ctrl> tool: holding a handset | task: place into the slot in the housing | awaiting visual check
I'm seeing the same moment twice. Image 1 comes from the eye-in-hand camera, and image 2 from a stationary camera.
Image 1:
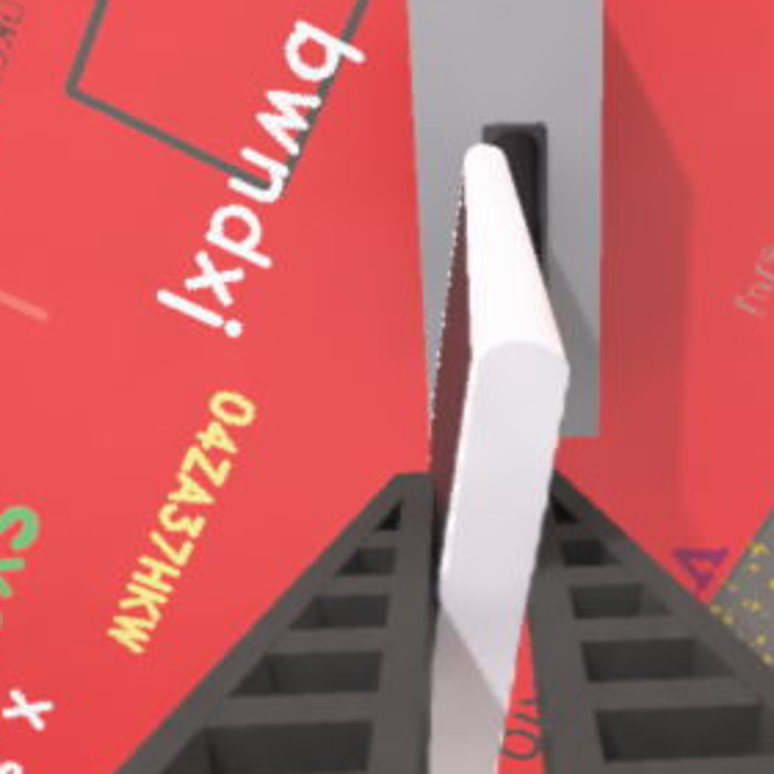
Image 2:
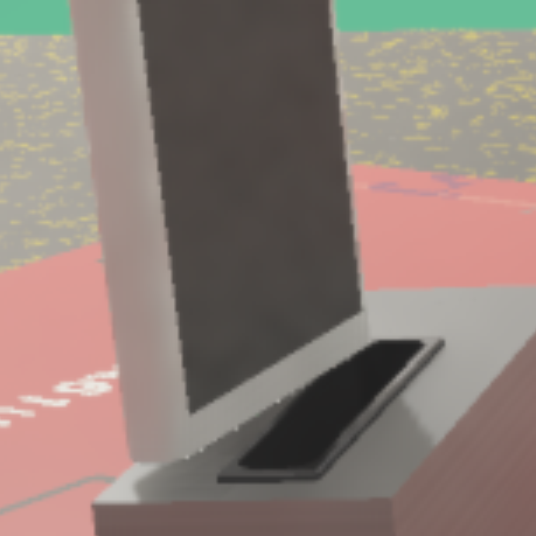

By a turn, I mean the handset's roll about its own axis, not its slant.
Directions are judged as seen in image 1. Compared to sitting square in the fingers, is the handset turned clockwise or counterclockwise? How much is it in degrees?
Clockwise, 10°

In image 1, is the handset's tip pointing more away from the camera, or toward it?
Away

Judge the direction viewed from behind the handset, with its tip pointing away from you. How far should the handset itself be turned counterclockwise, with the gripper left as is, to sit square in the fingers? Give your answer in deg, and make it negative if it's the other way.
10

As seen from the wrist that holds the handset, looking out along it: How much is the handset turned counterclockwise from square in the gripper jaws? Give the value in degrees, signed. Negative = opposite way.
-10
